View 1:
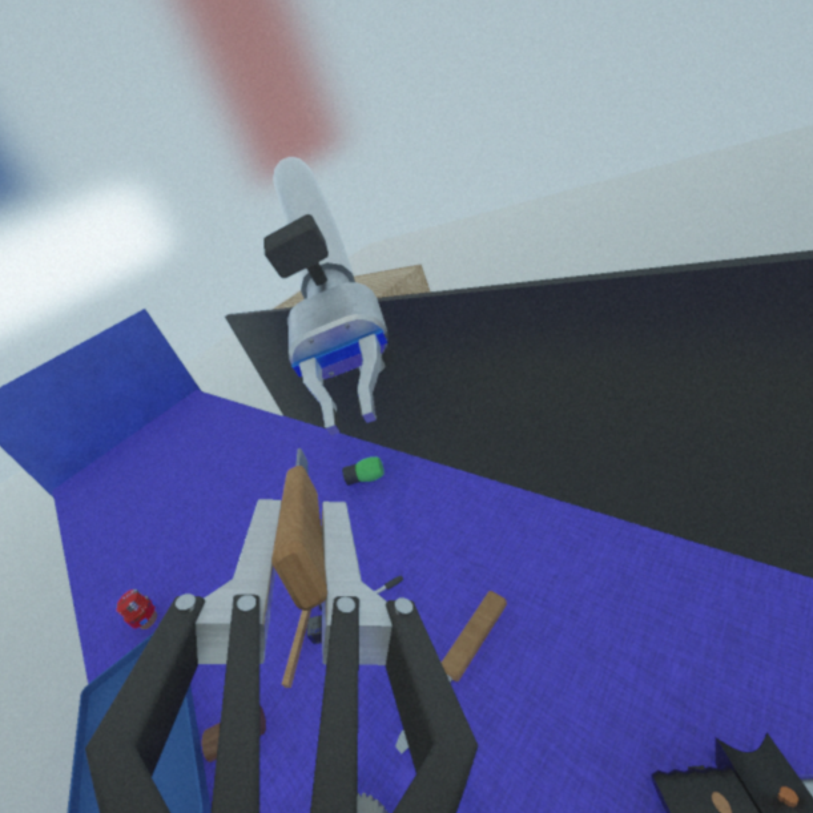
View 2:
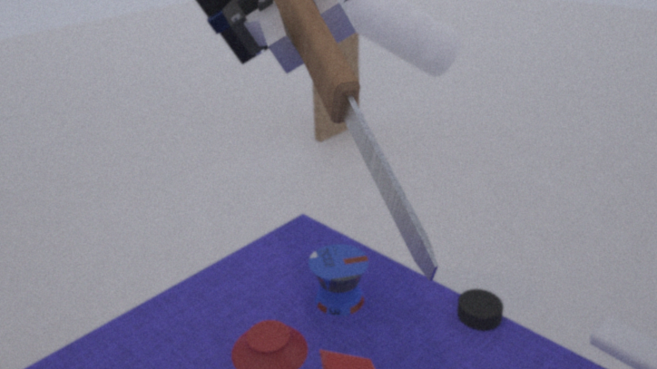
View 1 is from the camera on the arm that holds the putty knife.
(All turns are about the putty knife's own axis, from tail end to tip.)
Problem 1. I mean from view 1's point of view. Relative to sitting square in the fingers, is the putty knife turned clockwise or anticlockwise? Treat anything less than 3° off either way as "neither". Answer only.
Anticlockwise
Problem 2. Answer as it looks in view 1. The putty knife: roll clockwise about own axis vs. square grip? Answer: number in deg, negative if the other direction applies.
-31
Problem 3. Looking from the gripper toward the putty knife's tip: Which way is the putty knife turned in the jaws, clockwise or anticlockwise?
Anticlockwise
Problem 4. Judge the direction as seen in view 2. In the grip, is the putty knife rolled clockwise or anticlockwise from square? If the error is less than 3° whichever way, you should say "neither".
Clockwise
